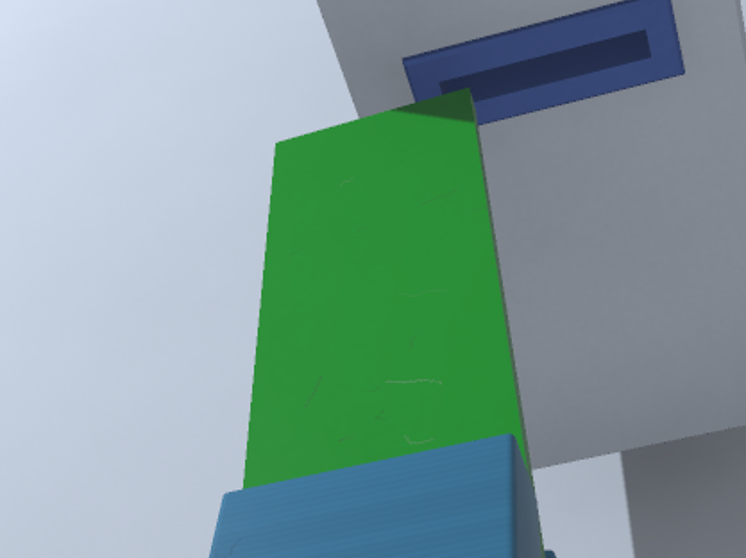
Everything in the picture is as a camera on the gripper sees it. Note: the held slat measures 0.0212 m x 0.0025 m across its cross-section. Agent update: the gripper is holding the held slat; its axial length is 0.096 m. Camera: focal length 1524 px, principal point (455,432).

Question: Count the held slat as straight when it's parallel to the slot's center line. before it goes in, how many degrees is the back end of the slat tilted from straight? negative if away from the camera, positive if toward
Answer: +5.2°
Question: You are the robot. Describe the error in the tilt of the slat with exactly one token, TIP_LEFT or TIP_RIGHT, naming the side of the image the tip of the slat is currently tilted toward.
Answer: TIP_LEFT
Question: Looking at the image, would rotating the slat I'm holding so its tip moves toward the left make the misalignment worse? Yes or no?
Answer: Yes
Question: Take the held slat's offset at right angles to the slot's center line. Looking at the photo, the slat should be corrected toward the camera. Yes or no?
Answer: Yes
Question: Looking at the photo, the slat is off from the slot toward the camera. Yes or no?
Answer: No
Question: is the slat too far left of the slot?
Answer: yes
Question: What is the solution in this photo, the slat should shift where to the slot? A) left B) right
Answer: B
